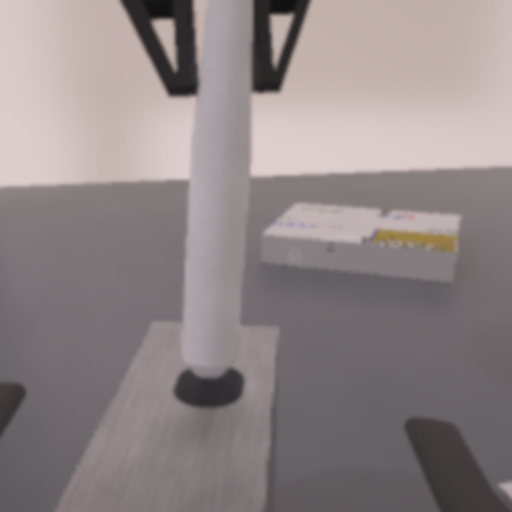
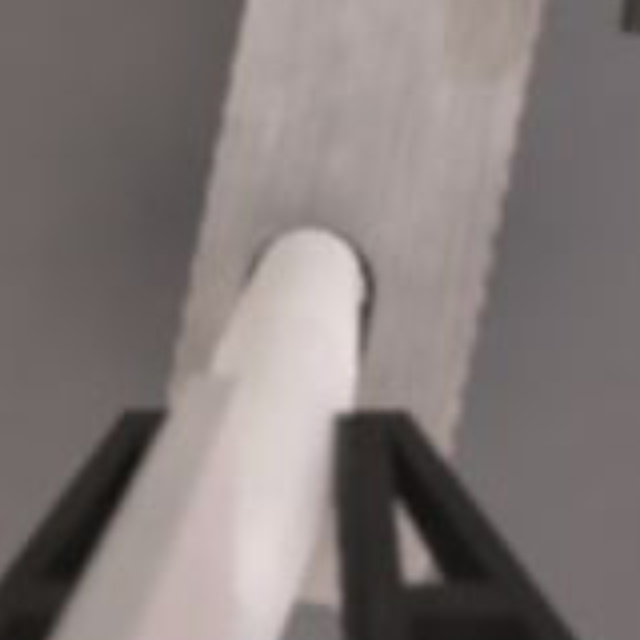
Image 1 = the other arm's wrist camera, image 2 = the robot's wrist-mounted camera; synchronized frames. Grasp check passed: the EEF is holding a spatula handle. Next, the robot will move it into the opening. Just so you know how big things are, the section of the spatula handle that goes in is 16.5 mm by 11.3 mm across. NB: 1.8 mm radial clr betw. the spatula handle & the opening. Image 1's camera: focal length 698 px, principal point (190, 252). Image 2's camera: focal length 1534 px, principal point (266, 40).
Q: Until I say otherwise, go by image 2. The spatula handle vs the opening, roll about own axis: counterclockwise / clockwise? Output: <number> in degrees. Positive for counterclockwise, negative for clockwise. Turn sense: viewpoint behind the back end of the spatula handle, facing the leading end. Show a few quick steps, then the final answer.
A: Across its leading end, its midline runs from (280, 294) to (341, 297)
Matched to the opening, that would run from (280, 289) to (340, 302)
So it's rolled about 10° counterclockwise
=> 10
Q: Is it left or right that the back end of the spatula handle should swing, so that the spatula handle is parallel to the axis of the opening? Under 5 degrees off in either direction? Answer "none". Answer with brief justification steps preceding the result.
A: Leading end at (310, 296)
50 mm back along its center line: (274, 426)
If it were straight, that would be at (312, 434)
The difference has a component of 37.6 px left
At about 12.75 px/mm, that's 37.6 / 12.75 = 2.9 mm
Its back end leans asin(2.9 / 50) = 3° that way, so its leading end points right
=> none
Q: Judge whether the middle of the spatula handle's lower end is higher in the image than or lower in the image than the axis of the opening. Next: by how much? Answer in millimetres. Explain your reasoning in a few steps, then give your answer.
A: Leading end at (310, 296), opening at (305, 312)
Gap along the axis ≈ 5.9 mm
Pushed straight in, it lands at (310, 284)
Its miss has a component of 27.8 px toward the top of the picture
Scale that way ≈ 8.57 px/mm
Offset = 27.8 / 8.57 = 3.2 mm
=> Higher, 3.2 mm
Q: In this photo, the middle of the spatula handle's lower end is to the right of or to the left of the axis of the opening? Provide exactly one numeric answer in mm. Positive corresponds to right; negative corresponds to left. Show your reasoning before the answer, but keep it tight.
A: Leading end at (310, 296), opening at (305, 312)
Gap along the axis ≈ 5.9 mm
Pushed straight in, it lands at (310, 284)
Its miss has a component of 4.7 px right
Scale that way ≈ 8.71 px/mm
Offset = 4.7 / 8.71 = 0.5 mm
=> 0.5
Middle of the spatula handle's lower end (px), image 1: (208, 366)
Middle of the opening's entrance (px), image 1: (209, 384)
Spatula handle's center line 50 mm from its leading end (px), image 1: (222, 125)
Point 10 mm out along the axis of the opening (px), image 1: (209, 342)
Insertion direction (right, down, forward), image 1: [0.01, 0.96, 0.29]
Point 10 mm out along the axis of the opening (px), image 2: (305, 333)
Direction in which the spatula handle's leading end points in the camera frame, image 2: [0.09, -0.04, 1.00]
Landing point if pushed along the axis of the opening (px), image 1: (208, 392)
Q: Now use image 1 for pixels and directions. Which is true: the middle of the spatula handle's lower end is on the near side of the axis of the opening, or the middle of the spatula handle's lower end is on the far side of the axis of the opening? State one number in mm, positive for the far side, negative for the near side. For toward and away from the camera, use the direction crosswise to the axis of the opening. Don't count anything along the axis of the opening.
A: -3.3
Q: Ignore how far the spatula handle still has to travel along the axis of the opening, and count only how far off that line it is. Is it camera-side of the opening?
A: Yes.
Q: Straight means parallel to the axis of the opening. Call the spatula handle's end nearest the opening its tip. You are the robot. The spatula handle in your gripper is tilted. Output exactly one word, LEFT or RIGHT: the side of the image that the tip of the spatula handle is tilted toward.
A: LEFT
